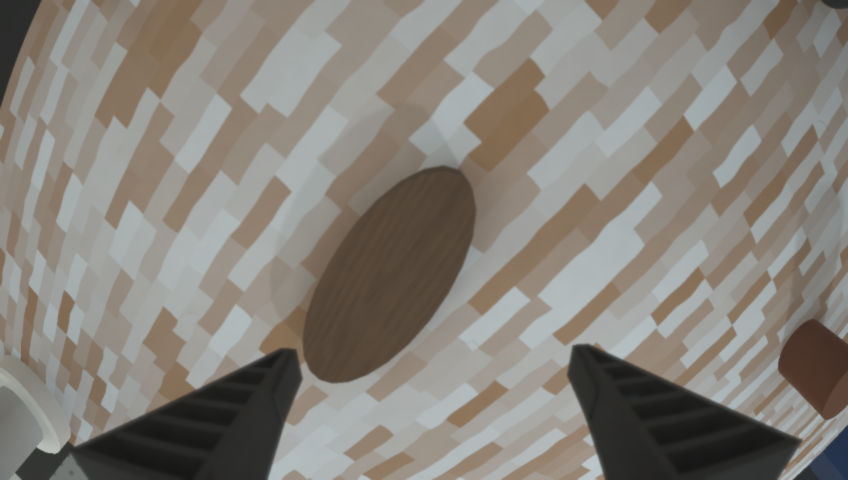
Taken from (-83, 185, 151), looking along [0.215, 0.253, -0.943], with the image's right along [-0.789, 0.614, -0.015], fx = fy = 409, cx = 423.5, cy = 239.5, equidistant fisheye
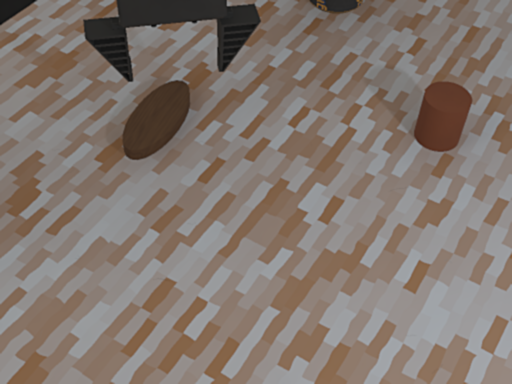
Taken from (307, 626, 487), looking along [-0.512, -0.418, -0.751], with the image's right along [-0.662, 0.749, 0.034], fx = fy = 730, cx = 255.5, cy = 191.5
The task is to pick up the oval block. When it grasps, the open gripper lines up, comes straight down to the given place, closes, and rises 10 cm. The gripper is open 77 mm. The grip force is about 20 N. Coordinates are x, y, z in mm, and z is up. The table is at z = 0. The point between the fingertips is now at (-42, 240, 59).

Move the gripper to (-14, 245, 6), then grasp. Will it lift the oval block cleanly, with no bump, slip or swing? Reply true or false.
true

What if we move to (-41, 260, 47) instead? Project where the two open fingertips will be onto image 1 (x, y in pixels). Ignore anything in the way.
(350, 382) and (582, 375)

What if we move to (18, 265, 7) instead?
(284, 389) and (447, 393)

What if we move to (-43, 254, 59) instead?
(335, 391) and (592, 383)
